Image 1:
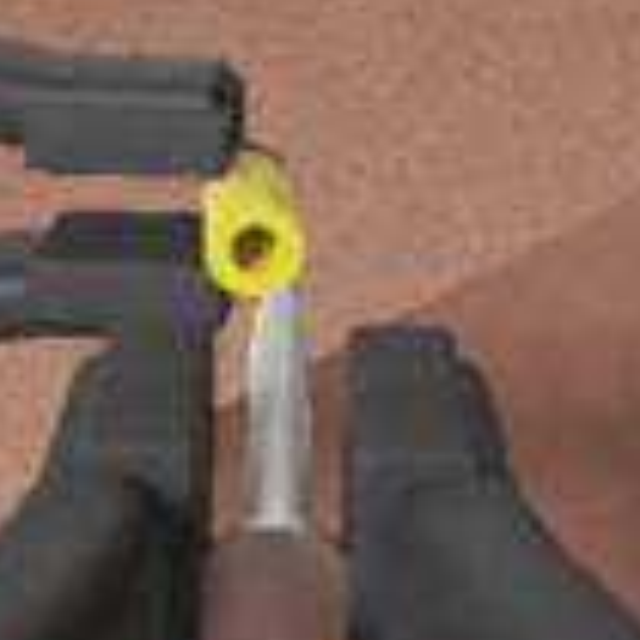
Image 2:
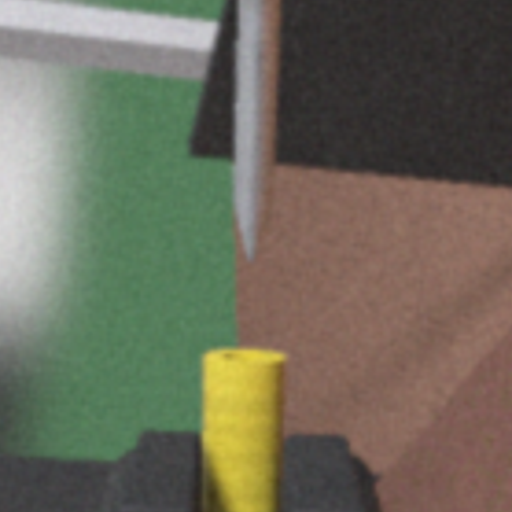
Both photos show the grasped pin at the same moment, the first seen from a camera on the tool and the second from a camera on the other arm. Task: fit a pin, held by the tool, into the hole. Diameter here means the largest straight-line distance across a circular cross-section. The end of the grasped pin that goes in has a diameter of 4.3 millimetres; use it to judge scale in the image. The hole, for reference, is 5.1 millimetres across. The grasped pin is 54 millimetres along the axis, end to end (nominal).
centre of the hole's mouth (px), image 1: (254, 249)
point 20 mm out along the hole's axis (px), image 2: (250, 171)
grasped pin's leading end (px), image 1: (282, 289)
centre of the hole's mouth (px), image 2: (245, 356)
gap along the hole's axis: 10.1 mm
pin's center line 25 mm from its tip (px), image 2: (258, 32)
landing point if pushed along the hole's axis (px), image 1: (276, 253)
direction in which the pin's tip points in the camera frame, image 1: [0.00, -0.14, 0.99]

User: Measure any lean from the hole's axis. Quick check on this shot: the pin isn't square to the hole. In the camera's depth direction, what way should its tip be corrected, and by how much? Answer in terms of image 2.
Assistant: Toward the camera, 4°
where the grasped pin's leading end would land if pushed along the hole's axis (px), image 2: (249, 353)
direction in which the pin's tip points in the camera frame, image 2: [-0.03, 1.00, 0.08]

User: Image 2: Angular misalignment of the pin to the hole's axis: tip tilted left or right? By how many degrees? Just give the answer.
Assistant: 0°

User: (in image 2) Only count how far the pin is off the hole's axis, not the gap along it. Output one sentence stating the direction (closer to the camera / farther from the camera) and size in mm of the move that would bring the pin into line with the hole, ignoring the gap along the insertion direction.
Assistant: Move it 2.0 mm closer to the camera.

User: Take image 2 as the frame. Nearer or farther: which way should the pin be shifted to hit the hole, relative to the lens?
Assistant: Nearer
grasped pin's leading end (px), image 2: (251, 261)
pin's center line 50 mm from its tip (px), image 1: (275, 571)
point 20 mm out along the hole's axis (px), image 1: (264, 324)

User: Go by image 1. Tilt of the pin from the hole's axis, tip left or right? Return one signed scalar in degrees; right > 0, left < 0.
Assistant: 4

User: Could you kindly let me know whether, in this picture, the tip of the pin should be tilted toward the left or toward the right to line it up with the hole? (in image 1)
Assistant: The tip should be tilted toward the left.

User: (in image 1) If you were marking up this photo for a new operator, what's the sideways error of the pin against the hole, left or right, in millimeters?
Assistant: Right, 1.9 mm

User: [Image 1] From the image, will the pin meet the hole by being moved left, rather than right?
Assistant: Yes
